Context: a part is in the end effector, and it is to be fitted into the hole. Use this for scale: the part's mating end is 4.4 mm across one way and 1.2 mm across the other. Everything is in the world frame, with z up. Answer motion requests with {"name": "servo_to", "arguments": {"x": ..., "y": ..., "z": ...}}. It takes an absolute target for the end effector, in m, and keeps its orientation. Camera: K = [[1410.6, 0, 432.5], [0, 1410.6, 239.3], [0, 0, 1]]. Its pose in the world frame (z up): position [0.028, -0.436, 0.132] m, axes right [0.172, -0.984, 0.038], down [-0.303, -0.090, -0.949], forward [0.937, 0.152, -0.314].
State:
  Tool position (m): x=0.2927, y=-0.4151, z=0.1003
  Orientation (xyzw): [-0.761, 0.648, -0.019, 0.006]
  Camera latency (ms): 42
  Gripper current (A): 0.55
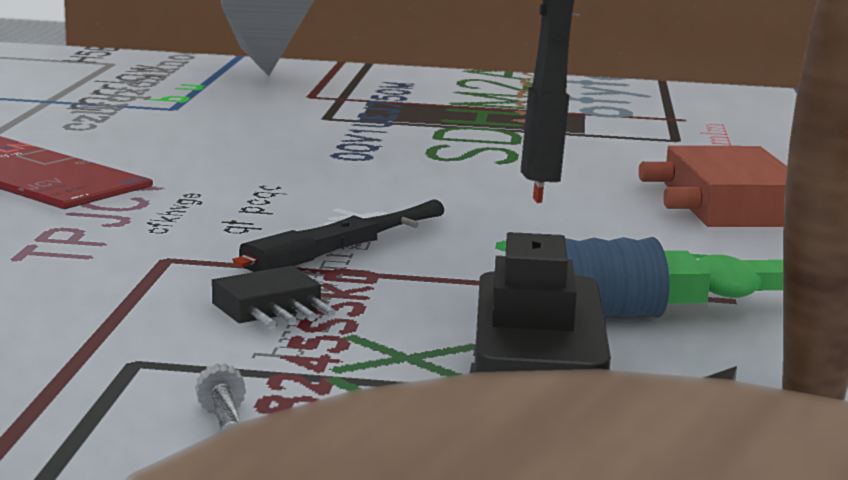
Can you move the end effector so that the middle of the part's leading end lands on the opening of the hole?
{"name": "servo_to", "arguments": {"x": 0.2960, "y": -0.4151, "z": 0.0903}}
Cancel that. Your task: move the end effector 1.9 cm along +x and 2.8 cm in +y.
{"name": "servo_to", "arguments": {"x": 0.3117, "y": -0.3871, "z": 0.1003}}
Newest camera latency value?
42 ms
